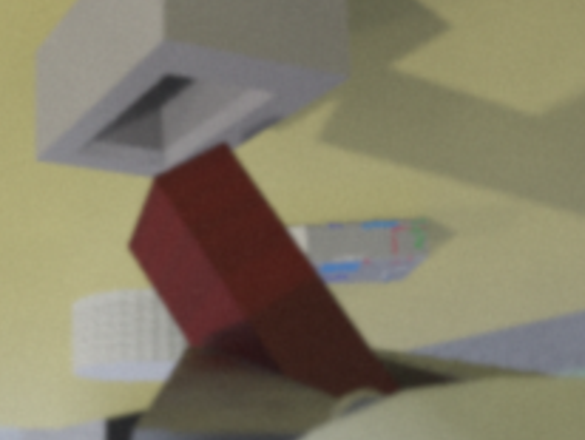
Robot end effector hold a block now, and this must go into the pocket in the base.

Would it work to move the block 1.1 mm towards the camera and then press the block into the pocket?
Not yet. That move goes the wrong way. Tilt the block's rear end 29° left, pivoting on its leading end. Twist it 18° clockwise, as seen from its rear end. Shift the block 1.1 mm away from the camera. Then push it straight in.

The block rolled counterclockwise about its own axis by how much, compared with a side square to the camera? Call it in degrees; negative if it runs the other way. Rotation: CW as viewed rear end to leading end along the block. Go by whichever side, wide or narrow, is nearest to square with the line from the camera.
-25

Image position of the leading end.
(171, 196)

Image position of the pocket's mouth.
(167, 126)

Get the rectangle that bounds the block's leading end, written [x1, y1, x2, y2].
[128, 142, 220, 242]

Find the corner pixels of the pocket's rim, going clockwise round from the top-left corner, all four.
(89, 150), (171, 81), (256, 97), (163, 162)

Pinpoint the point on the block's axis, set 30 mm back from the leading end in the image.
(279, 358)

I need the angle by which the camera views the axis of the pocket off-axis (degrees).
66°

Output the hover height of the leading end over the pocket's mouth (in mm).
12.0 mm

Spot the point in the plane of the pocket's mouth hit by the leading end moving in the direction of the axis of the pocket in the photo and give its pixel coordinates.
(169, 123)

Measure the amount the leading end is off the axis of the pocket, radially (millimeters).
1.2 mm
